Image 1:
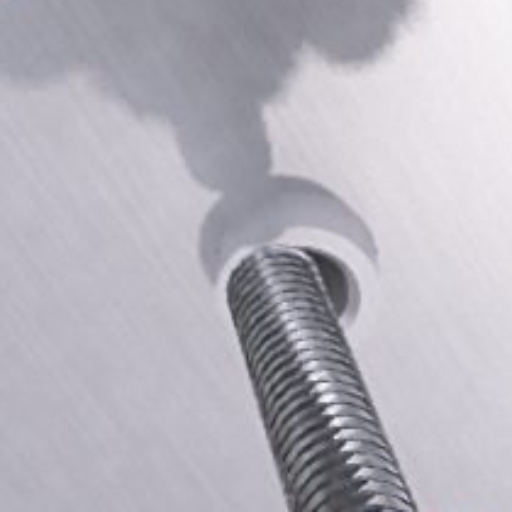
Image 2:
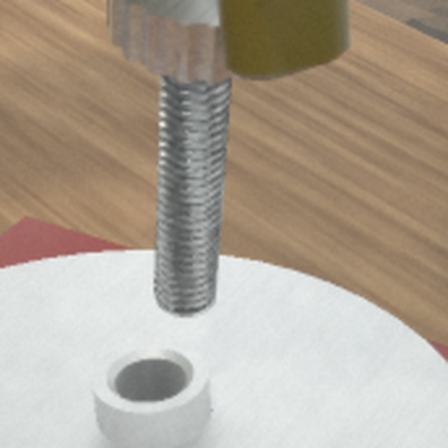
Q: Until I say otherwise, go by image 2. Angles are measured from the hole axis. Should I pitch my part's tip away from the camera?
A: No.

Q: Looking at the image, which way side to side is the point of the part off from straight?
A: Left

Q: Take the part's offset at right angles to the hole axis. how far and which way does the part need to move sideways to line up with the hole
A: 6.7 mm left

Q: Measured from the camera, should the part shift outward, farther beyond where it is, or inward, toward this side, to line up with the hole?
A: Inward

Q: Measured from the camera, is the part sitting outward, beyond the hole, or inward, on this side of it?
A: Outward

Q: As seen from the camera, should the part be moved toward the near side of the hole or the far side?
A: near
